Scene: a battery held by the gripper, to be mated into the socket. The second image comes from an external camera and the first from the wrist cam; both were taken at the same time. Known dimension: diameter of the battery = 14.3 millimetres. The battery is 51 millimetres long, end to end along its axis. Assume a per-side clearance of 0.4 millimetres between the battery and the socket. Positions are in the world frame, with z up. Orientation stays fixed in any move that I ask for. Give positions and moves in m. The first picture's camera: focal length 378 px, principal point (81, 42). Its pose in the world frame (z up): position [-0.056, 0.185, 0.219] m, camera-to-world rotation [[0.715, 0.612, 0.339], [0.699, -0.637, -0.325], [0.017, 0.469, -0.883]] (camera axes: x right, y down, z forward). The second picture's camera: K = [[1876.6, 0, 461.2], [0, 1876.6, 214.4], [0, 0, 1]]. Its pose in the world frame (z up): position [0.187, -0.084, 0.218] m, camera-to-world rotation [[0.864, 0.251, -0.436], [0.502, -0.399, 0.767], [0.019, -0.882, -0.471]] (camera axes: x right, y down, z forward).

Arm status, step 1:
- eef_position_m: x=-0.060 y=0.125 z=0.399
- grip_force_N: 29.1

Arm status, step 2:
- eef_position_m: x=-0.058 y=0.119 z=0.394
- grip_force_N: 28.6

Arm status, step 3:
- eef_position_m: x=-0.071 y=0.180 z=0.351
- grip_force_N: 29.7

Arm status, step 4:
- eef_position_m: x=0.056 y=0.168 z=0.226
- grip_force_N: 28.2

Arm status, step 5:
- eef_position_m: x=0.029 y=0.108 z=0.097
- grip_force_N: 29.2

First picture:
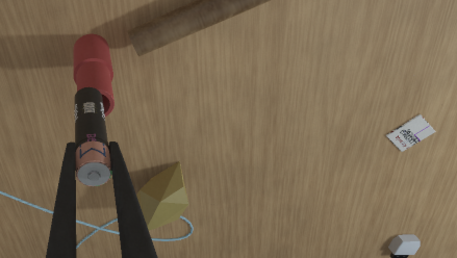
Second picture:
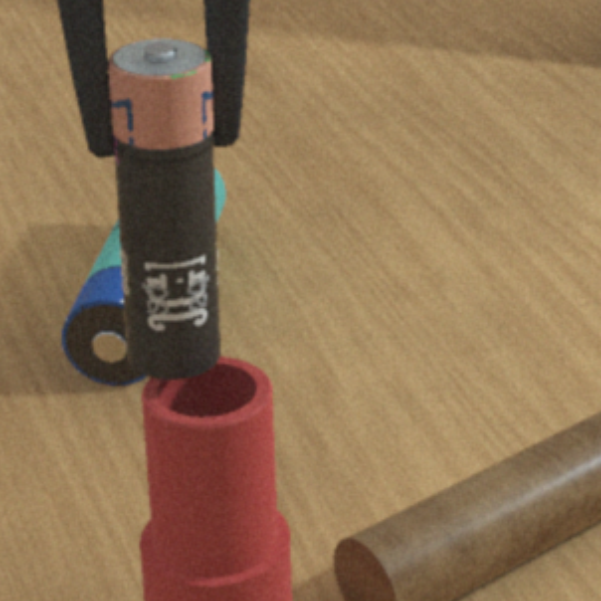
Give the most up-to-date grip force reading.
29.2 N
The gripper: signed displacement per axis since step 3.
x=0.100 y=-0.072 z=-0.254
